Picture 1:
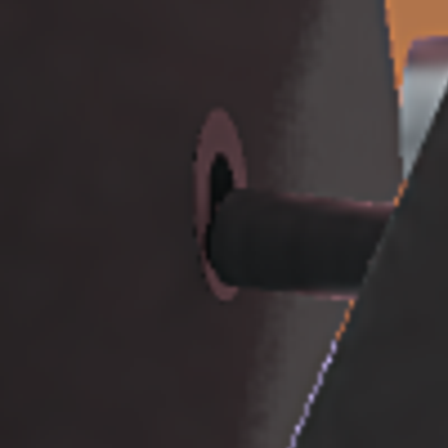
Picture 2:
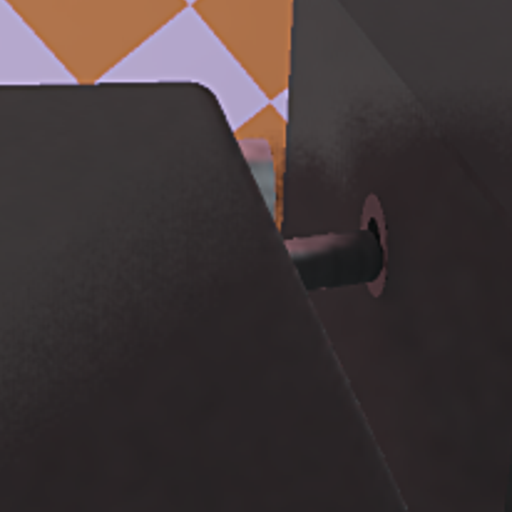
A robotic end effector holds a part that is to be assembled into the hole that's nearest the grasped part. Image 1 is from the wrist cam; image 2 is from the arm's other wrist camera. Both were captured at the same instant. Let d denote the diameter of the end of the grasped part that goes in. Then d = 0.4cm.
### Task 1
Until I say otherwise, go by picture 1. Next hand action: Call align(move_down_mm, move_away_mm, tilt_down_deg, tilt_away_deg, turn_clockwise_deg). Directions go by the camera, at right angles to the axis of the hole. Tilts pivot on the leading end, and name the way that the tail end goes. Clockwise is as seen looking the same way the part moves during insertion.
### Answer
align(-1.2, 1.9, -8, 14, 0)
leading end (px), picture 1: [222, 235]
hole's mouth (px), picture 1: [221, 205]
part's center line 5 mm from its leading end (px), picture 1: [336, 248]
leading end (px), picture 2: [374, 254]
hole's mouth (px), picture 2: [374, 245]
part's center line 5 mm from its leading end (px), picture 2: [316, 263]
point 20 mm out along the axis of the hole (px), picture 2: [115, 255]
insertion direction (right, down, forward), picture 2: [1.00, -0.04, 0.06]
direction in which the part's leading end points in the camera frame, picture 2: [0.94, -0.12, 0.31]
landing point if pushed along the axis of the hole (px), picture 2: [381, 254]
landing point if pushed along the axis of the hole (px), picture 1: [209, 235]

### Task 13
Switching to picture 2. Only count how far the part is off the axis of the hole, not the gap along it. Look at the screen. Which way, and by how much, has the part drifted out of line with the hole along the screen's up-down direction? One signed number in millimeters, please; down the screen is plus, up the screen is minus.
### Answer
+0.7 mm

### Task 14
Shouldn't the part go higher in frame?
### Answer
Yes

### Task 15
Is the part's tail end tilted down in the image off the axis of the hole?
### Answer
yes
